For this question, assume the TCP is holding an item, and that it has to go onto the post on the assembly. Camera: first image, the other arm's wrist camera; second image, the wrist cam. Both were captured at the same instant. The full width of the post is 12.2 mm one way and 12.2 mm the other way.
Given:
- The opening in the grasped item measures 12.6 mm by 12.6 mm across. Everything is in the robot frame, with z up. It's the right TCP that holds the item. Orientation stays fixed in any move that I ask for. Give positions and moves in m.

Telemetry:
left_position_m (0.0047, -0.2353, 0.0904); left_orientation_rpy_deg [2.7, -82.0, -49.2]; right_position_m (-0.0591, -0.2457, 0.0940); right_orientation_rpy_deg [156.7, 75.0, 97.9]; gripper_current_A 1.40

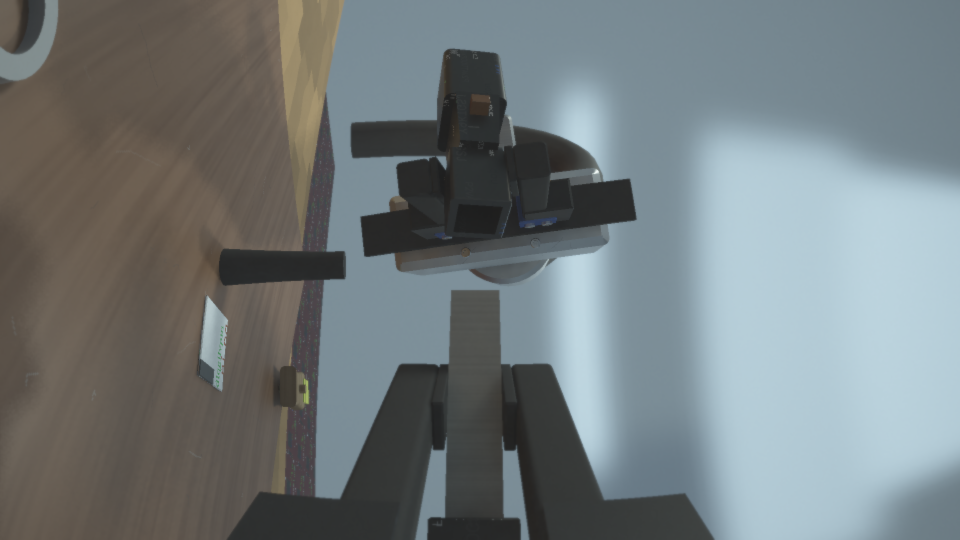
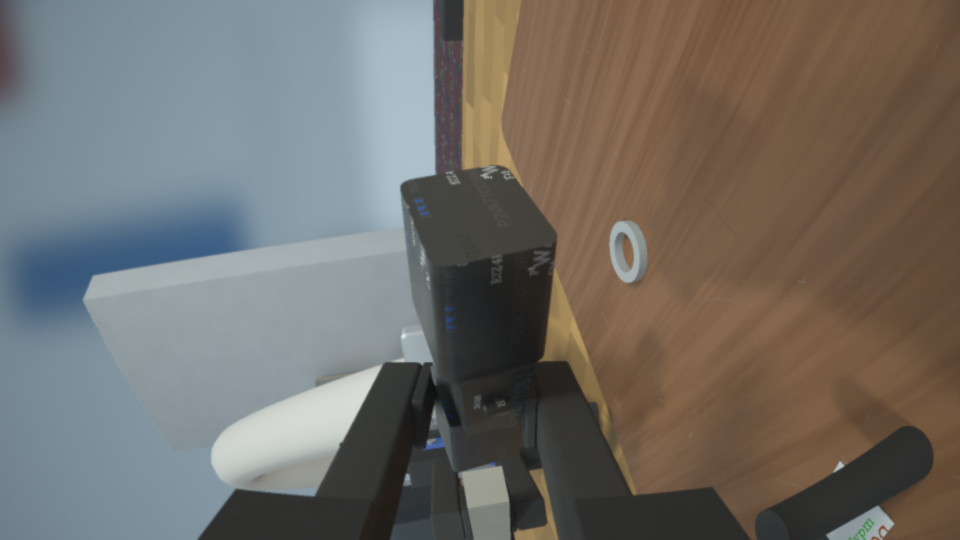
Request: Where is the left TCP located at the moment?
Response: (0.0047, -0.2353, 0.0904)
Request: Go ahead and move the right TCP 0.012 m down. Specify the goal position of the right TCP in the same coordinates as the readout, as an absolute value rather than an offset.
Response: (-0.0591, -0.2457, 0.0820)
